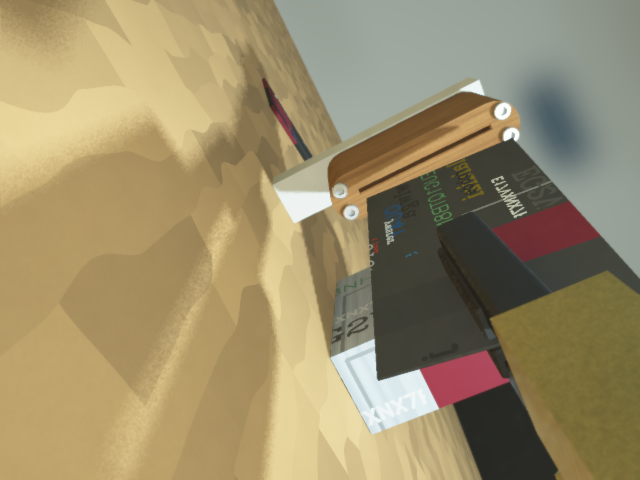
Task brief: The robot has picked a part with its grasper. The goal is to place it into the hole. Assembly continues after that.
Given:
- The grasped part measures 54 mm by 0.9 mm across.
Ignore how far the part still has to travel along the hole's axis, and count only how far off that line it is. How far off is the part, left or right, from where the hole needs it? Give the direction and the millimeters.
1.6 mm right
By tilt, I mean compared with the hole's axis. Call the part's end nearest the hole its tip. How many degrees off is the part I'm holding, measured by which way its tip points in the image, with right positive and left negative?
5°
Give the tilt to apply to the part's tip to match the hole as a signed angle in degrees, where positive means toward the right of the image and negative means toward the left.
-5°
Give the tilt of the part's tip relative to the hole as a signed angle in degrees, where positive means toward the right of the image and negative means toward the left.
+5°
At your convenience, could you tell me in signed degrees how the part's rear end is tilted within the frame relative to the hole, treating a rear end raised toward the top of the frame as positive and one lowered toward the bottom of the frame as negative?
-8°
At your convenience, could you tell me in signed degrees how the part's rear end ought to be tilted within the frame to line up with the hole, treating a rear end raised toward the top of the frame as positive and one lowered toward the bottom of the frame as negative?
+8°
